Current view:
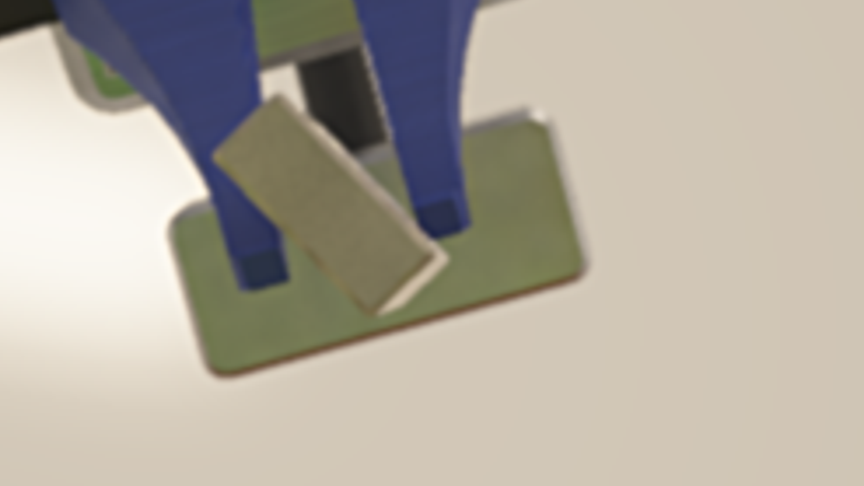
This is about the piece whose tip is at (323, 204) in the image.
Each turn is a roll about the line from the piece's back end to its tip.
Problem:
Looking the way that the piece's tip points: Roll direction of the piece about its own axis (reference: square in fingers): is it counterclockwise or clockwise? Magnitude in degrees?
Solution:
Clockwise, 29°
